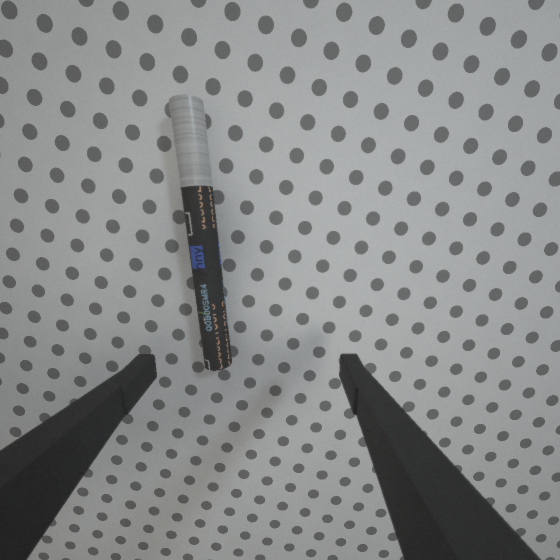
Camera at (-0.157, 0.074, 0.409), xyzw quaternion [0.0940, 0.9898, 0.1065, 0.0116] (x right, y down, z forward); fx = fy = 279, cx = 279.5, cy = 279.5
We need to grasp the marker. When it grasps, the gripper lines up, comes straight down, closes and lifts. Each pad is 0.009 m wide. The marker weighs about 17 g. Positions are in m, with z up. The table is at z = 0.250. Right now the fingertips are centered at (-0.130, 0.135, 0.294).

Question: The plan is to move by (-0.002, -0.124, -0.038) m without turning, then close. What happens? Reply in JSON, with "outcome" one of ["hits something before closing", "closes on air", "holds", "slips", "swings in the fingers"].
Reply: {"outcome": "holds"}
